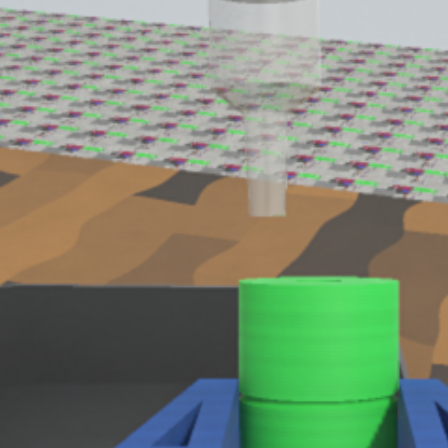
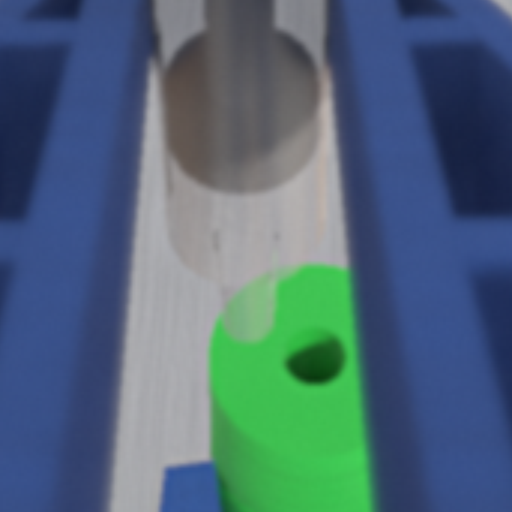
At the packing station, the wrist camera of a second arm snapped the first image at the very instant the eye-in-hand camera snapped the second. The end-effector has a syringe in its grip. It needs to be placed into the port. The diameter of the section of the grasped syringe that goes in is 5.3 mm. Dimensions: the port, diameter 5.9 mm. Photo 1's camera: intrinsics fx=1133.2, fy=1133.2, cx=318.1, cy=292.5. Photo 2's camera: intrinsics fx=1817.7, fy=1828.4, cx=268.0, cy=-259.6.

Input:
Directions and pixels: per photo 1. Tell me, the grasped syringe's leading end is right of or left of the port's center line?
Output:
Left
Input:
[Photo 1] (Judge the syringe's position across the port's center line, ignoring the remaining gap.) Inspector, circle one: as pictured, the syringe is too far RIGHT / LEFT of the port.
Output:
Left
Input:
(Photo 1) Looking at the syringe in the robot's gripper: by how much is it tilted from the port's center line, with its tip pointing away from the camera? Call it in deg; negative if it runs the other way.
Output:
0
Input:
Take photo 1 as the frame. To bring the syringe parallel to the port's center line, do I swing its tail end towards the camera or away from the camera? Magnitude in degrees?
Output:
0 degrees
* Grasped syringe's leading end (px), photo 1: (267, 216)
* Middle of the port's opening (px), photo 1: (318, 280)
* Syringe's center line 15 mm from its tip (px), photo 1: (265, 90)
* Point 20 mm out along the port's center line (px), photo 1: (318, 114)
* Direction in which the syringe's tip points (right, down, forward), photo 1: [0.02, 1.00, 0.06]
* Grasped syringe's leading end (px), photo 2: (248, 320)
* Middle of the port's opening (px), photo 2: (314, 356)
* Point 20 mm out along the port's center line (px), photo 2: (320, 225)
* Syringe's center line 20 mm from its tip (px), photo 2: (244, 181)
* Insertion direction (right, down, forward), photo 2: [-0.01, 0.76, 0.65]
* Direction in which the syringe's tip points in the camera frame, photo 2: [0.01, 0.76, 0.65]
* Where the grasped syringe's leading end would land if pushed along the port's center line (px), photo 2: (247, 368)
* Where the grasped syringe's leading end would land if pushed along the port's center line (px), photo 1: (267, 281)
